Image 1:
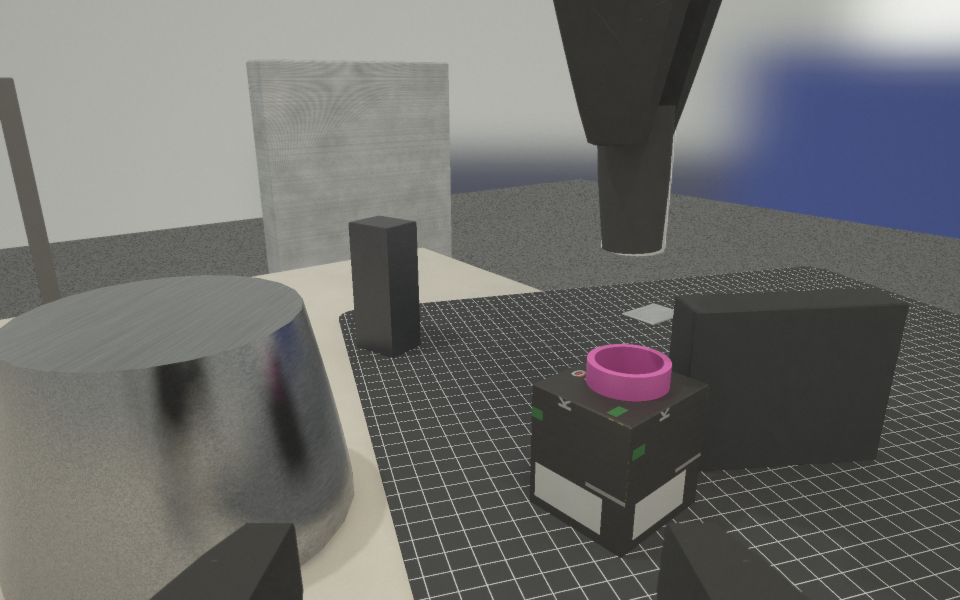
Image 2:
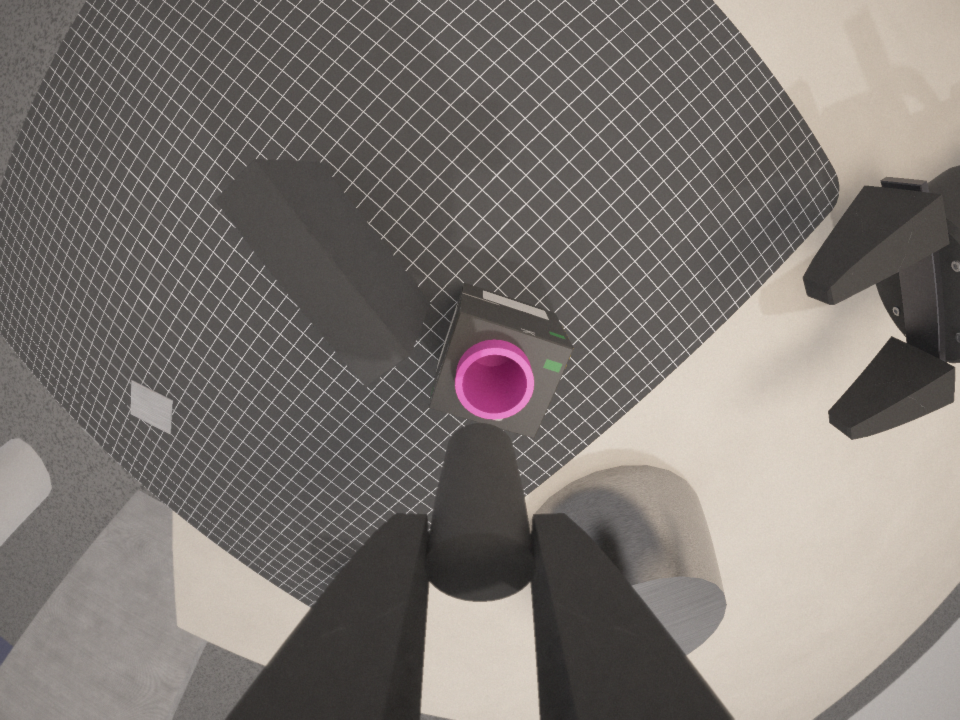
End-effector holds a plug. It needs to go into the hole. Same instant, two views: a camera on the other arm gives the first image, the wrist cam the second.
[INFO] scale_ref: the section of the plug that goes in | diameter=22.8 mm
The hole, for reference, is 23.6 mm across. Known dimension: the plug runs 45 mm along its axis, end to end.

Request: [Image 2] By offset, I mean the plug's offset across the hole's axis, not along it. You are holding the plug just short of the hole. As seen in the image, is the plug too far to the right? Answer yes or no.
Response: No
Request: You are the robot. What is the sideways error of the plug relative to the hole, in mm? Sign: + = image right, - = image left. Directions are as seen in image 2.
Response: -5 mm
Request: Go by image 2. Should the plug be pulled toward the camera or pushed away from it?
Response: pulled
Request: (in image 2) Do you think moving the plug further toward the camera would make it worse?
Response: No
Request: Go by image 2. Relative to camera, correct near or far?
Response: Near
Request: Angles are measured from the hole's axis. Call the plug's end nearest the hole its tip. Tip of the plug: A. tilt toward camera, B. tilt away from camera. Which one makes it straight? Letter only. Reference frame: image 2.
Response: B
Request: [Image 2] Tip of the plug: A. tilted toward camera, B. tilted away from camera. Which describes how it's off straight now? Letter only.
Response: A
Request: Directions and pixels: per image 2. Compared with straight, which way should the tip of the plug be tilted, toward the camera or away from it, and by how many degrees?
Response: Away from the camera, 3°
